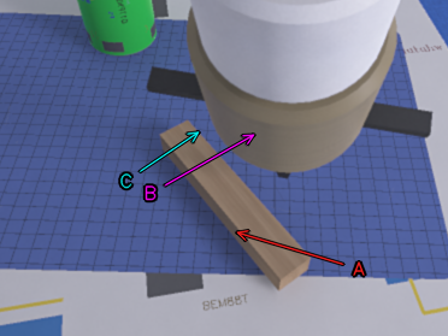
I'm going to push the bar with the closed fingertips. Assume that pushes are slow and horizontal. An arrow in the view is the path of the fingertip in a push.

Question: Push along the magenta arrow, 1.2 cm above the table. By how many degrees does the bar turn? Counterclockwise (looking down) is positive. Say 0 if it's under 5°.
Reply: -42
